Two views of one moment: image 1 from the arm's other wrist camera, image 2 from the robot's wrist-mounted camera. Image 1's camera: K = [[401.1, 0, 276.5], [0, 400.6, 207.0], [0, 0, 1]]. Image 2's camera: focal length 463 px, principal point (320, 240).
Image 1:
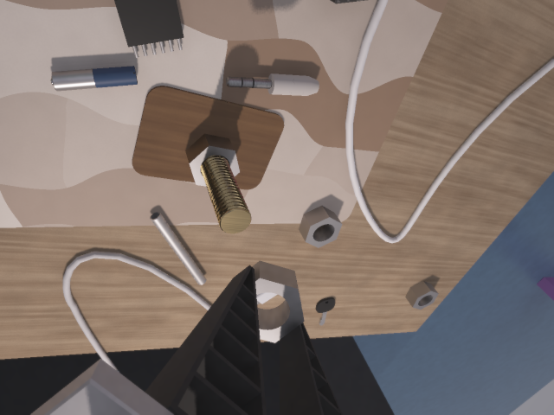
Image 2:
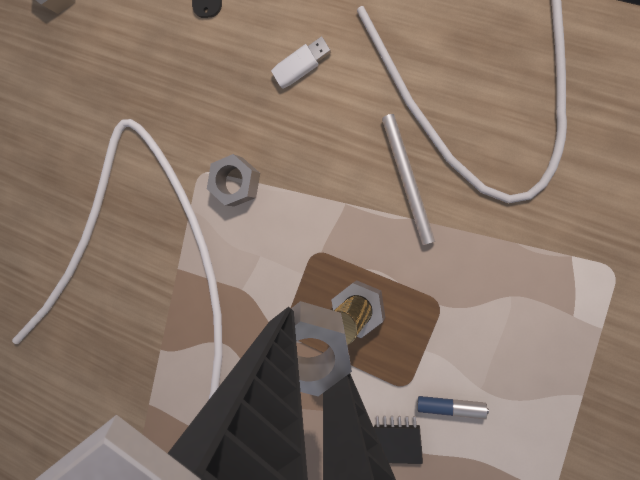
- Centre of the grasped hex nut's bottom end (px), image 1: (267, 291)
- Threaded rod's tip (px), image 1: (235, 222)
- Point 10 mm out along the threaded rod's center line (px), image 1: (240, 233)
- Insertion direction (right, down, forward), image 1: [-0.32, -0.61, 0.72]
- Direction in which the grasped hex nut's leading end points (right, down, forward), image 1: [-0.04, -0.35, 0.93]
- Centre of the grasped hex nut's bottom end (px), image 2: (308, 337)
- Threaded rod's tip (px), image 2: (339, 329)
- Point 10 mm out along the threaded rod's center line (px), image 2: (335, 333)
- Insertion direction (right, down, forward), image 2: [0.24, -0.02, 0.97]
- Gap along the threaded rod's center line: 49.1 mm
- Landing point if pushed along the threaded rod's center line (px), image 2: (332, 316)
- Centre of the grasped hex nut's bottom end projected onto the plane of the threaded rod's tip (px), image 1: (242, 228)
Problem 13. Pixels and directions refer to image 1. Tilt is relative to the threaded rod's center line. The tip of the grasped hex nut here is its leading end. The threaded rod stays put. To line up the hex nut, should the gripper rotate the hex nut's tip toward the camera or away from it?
Rotate the tip 23° toward the camera.
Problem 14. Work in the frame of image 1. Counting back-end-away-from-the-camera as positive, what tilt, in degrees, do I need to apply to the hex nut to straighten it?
23 degrees
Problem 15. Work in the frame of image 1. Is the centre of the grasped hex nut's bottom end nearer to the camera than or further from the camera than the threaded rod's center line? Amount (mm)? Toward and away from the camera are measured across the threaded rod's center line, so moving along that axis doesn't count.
7.2 mm further
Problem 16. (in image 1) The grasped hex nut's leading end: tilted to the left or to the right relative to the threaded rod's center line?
Right
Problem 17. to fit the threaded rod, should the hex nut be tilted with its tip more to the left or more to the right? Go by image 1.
left
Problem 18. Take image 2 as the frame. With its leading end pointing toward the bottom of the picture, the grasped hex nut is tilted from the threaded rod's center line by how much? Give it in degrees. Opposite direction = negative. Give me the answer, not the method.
-19
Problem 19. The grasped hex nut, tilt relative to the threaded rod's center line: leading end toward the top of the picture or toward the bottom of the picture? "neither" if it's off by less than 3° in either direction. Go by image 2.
Up
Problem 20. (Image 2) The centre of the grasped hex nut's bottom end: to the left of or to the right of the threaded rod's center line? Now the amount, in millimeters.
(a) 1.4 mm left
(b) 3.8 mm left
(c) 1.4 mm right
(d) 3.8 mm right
b
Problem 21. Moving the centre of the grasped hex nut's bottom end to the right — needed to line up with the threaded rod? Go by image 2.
Yes
